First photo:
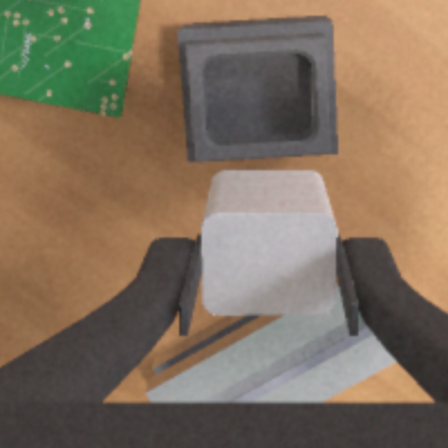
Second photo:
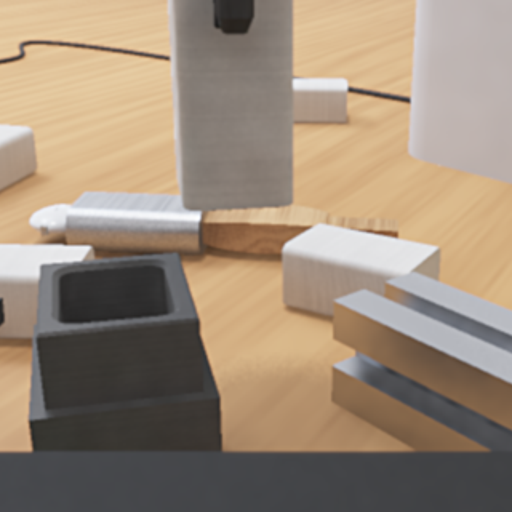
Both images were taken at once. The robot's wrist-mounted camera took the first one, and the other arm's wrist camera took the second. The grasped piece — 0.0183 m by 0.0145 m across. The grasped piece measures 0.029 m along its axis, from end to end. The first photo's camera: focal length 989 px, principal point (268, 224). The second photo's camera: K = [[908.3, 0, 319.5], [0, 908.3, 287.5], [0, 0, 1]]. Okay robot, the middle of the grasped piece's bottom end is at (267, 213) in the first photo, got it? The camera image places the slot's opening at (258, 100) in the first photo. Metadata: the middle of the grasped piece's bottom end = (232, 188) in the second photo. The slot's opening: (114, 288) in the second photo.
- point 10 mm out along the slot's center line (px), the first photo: (258, 108)
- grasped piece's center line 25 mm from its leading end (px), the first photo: (268, 256)
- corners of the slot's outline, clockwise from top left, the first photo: (201, 59), (311, 53), (315, 140), (207, 147)
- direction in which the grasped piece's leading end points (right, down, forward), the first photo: [-0.01, -0.25, 0.97]
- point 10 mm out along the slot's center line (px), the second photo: (108, 220)
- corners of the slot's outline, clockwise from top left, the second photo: (58, 268), (162, 259), (177, 312), (57, 323)
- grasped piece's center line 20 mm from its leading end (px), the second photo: (228, 39)
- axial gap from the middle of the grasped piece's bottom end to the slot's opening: 13.2 mm
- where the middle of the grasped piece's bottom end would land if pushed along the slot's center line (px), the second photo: (235, 277)
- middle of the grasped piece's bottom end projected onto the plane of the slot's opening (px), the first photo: (267, 195)
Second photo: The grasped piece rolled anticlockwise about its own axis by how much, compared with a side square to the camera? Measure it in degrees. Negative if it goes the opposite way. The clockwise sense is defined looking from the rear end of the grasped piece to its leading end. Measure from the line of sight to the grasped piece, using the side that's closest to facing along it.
6
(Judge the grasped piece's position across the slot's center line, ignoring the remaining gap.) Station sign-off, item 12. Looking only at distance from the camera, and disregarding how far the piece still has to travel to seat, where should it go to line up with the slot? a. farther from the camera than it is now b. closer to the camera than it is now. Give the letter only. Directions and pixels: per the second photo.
b
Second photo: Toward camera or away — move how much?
2.0 mm toward the camera.
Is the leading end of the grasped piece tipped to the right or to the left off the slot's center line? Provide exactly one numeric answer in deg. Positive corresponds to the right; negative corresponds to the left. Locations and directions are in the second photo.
0
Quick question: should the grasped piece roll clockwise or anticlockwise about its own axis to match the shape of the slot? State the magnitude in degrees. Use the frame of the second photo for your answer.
anticlockwise, 3°
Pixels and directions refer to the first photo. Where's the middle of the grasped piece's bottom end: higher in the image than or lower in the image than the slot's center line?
lower
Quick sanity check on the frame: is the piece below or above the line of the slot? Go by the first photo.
Below
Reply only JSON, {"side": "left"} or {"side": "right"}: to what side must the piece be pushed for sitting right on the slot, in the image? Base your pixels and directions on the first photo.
{"side": "left"}
